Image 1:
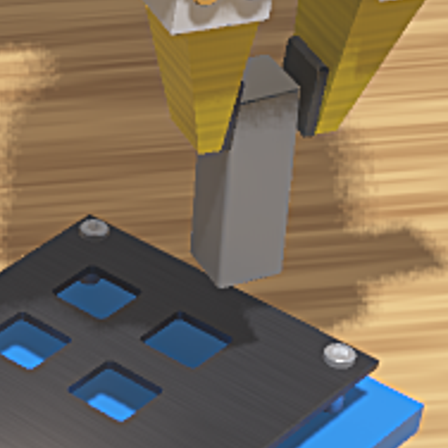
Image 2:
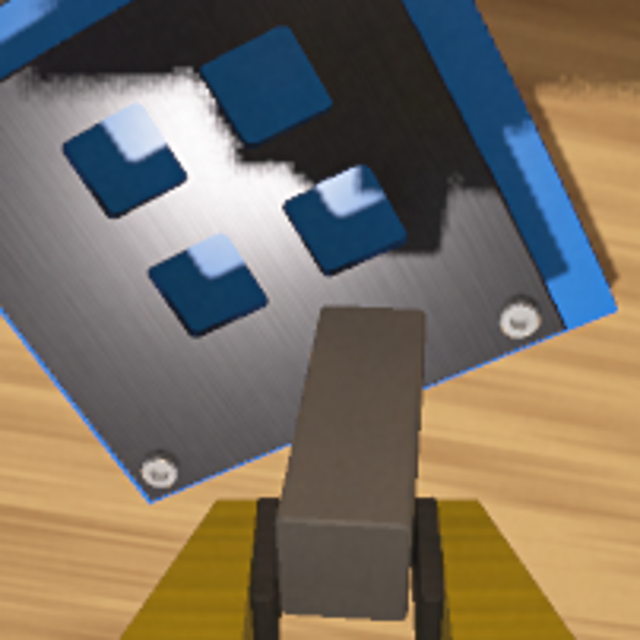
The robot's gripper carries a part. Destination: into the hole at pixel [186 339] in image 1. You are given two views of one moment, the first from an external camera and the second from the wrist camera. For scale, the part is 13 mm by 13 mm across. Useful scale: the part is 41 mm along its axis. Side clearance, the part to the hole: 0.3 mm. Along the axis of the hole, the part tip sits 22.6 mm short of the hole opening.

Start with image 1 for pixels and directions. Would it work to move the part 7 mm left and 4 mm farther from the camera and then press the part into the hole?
No. Tilt the part's back end 3.4° right, pivoting on its tip. Roll it 27.7° counterclockwise, as seen from its back end. Then make that move, and push it straight in.
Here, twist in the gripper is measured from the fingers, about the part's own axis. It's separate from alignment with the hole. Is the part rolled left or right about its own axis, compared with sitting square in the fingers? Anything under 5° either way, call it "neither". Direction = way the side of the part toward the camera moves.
neither
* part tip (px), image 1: (235,262)
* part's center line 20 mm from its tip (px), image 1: (242,175)
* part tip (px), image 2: (372,350)
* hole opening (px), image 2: (345,222)
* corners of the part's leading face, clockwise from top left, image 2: (319,303), (426,308), (422,396), (321,391)
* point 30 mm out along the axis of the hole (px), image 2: (339,335)
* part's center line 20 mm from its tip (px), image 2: (359,446)
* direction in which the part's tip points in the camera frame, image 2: [0.09, -0.63, 0.77]
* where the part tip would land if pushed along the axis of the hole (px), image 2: (372,265)
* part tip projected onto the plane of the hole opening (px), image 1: (219,355)
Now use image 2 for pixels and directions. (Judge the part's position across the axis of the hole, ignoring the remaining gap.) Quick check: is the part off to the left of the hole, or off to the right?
It's off to the right.
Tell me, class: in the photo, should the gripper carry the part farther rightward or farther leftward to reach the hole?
It should carry it farther leftward.
